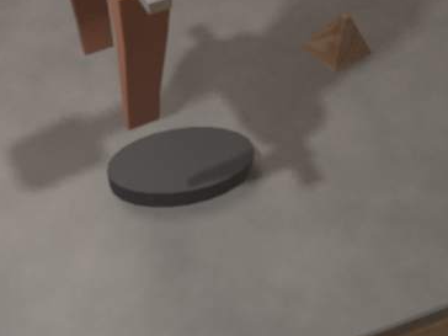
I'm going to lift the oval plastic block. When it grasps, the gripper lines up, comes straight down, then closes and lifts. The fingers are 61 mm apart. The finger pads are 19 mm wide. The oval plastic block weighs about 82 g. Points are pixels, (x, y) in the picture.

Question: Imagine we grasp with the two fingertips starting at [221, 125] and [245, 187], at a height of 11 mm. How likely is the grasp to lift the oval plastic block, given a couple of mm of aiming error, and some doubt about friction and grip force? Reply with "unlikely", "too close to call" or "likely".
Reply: likely
